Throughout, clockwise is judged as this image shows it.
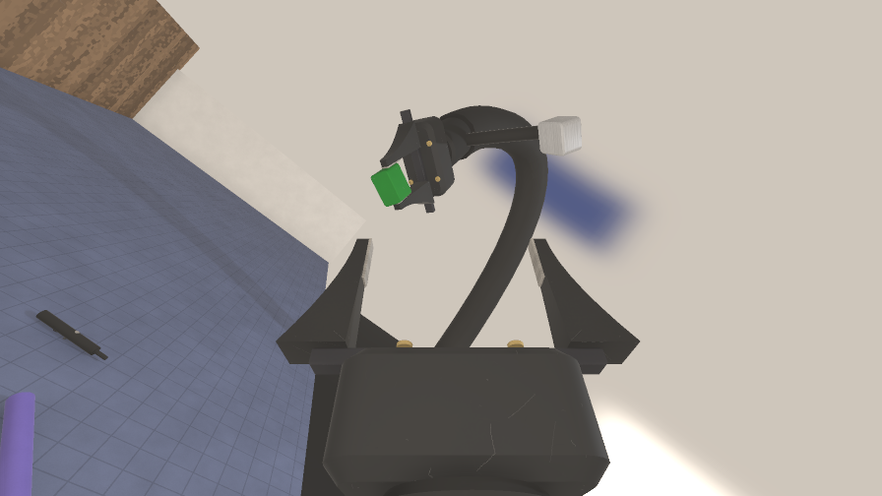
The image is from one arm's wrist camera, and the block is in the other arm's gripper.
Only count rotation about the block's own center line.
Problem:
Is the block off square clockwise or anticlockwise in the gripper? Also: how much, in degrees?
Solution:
12° anticlockwise
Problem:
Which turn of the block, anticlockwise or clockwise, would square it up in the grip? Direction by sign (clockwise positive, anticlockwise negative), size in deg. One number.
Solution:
12
